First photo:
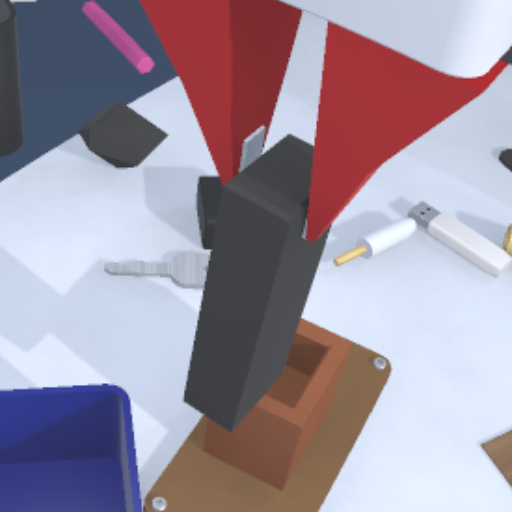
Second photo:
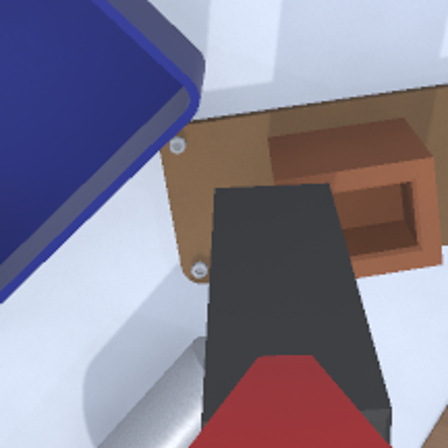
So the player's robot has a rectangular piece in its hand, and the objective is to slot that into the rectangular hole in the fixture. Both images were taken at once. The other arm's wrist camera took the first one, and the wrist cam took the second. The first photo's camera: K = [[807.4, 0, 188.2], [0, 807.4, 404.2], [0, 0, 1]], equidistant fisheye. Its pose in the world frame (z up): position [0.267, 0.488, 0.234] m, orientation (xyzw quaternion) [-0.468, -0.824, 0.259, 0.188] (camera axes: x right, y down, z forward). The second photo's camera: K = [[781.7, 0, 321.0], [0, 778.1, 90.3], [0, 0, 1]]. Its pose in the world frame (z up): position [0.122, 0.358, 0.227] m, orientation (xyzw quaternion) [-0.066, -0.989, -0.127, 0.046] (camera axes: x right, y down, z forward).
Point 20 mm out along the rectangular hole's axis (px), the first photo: (296, 319)
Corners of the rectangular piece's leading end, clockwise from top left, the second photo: (219, 190), (323, 185), (323, 239), (222, 244)
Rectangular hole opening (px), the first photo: (285, 362)

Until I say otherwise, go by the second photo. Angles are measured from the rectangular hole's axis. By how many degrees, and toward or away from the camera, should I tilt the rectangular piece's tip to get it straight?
3 degrees, away from the camera.

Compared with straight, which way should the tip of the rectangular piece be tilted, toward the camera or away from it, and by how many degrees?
Away from the camera, 3°
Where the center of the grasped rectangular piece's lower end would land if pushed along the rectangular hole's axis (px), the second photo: (271, 208)
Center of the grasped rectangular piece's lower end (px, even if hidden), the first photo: (232, 389)
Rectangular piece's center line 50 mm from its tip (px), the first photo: (263, 274)
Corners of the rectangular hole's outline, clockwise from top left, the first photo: (279, 322), (329, 345), (292, 405), (239, 379)
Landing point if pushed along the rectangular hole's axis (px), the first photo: (231, 397)

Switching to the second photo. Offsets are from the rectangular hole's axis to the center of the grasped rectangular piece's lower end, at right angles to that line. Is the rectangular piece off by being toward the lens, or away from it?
Toward the lens, 10.4 mm.

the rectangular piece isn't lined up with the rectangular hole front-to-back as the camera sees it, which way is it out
forward, toward the camera
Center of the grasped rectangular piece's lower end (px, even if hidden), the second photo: (272, 215)
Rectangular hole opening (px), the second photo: (360, 224)
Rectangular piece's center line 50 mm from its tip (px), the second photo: (284, 334)

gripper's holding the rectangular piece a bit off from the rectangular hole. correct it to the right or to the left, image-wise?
to the right

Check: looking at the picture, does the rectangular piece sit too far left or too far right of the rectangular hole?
Too far left
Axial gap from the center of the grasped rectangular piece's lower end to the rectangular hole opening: 4.1 mm

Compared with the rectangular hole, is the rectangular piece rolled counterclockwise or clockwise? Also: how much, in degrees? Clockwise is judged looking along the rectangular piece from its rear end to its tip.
Clockwise, 7°

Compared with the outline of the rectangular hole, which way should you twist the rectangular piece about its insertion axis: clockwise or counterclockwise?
Twist it counterclockwise.
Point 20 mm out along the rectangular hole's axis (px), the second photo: (374, 258)

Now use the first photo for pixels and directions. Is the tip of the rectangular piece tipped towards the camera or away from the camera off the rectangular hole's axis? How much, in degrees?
Away, 1°
